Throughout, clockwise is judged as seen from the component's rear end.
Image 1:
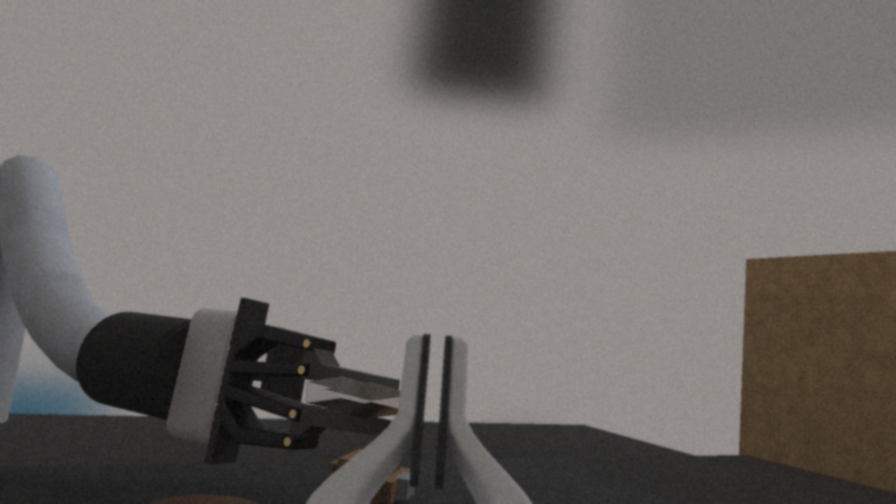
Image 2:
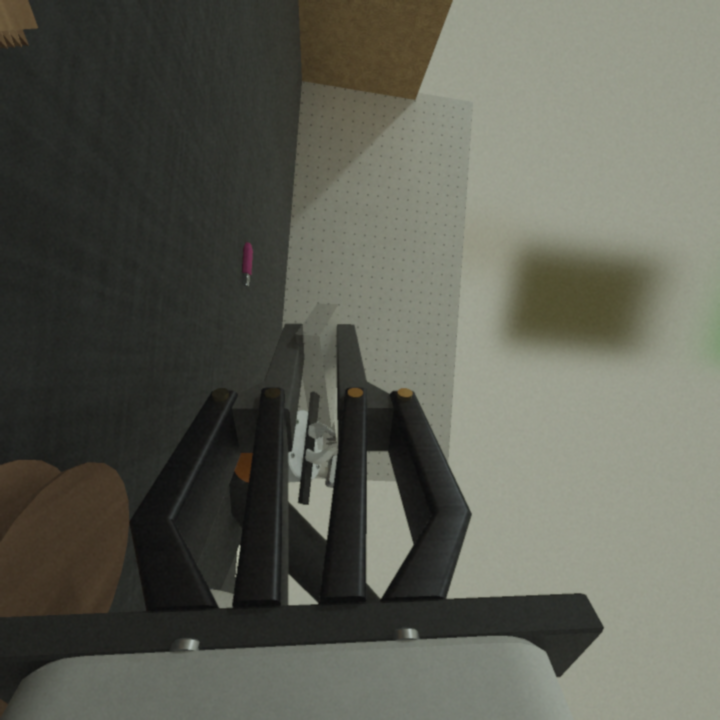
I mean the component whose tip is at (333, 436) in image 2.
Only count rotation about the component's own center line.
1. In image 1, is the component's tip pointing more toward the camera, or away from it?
toward
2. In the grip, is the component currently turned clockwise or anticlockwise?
clockwise
